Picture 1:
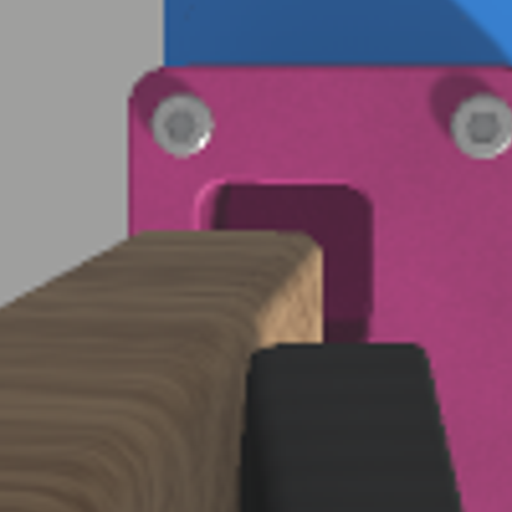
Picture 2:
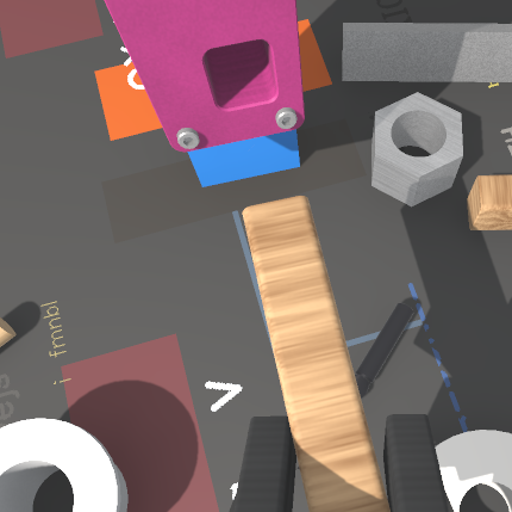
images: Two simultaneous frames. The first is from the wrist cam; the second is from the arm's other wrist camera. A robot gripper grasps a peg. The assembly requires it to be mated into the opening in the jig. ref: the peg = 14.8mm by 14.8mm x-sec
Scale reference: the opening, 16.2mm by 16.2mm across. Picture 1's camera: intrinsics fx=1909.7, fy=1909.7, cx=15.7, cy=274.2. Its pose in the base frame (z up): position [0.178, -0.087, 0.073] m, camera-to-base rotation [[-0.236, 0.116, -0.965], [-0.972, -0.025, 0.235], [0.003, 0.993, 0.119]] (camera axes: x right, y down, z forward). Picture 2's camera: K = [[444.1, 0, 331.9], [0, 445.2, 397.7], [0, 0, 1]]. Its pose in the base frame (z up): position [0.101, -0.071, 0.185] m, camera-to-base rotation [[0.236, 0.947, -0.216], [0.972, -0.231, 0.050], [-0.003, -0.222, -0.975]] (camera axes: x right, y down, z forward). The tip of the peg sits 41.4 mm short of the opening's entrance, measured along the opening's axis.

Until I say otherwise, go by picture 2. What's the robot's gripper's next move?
It's lined up and straight, so slide it straight in.
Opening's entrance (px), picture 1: (281, 268)
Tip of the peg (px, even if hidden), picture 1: (222, 328)
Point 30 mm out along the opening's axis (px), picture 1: (244, 309)
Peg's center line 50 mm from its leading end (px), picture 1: (89, 471)
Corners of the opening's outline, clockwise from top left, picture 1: (198, 182), (369, 184), (366, 354), (197, 348)
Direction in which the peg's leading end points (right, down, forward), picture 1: [0.24, -0.12, 0.96]
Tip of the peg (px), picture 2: (278, 220)
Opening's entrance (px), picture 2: (242, 78)
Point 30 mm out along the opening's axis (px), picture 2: (267, 178)
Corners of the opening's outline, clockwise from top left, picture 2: (201, 52), (269, 39), (278, 99), (219, 111)
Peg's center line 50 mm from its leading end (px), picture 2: (329, 429)
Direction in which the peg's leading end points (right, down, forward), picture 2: [-0.24, -0.95, 0.22]
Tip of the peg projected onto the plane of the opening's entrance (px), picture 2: (243, 78)
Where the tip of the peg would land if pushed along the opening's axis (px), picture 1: (279, 266)
